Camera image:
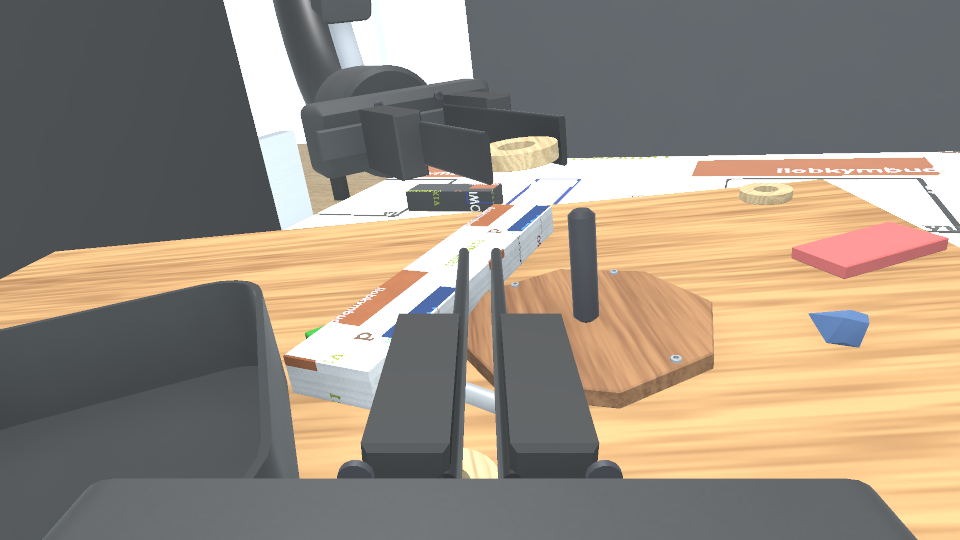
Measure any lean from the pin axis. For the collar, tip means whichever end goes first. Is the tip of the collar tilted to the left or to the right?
The tip is tilted to the right.
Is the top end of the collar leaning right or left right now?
Left
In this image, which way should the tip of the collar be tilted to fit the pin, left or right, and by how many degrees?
Left, 2 degrees
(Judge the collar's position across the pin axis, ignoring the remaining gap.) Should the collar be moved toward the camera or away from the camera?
toward the camera
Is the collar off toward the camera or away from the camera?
away from the camera
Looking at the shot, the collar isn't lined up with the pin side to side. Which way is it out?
Left
